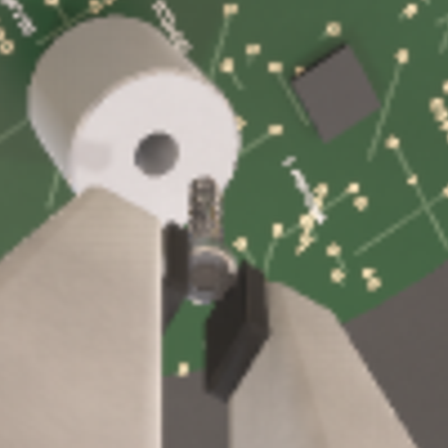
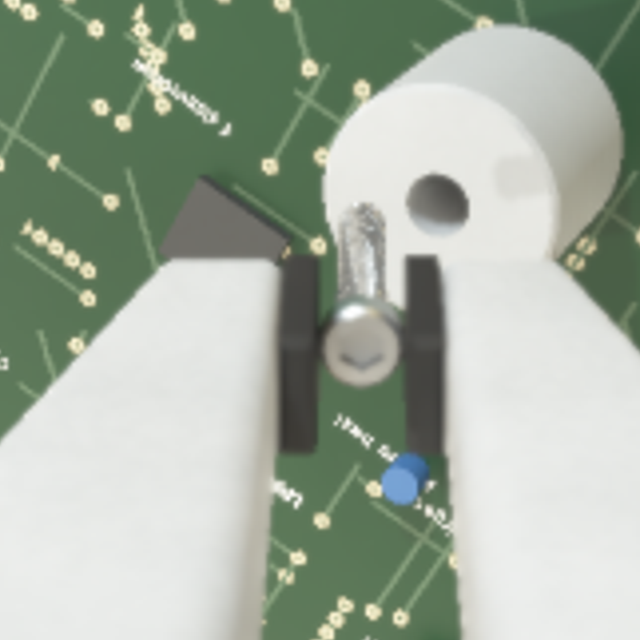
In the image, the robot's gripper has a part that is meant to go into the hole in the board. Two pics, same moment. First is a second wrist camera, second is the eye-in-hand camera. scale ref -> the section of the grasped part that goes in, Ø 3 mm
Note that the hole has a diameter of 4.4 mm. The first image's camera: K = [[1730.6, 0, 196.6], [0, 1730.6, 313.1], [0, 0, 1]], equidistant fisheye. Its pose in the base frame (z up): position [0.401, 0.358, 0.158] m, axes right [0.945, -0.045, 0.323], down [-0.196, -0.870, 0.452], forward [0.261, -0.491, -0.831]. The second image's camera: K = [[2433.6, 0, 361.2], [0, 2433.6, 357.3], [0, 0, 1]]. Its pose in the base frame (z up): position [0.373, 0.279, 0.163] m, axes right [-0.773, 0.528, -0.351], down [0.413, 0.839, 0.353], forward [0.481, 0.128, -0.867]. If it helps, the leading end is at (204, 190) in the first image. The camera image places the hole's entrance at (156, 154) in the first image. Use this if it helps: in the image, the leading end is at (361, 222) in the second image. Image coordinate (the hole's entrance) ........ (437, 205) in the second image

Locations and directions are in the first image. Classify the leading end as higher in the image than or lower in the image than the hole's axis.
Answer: lower
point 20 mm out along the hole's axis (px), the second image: (326, 307)
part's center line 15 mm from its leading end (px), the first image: (205, 241)
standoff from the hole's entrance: 5.2 mm
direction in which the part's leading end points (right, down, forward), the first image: [0.00, -0.34, 0.94]
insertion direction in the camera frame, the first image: [-0.32, -0.45, 0.83]
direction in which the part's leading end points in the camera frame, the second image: [0.00, -0.34, 0.94]

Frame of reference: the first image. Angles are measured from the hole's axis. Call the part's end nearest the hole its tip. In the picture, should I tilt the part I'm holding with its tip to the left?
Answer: Yes

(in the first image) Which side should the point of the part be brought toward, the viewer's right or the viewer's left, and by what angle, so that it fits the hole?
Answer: The viewer's left, 18.6°
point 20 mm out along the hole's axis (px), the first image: (231, 246)

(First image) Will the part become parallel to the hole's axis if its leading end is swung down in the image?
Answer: no
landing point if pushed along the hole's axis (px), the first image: (186, 168)
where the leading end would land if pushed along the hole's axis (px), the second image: (389, 198)
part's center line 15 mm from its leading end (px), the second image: (361, 296)

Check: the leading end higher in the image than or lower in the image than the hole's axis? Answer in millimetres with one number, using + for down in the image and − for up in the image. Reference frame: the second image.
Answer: -0.1
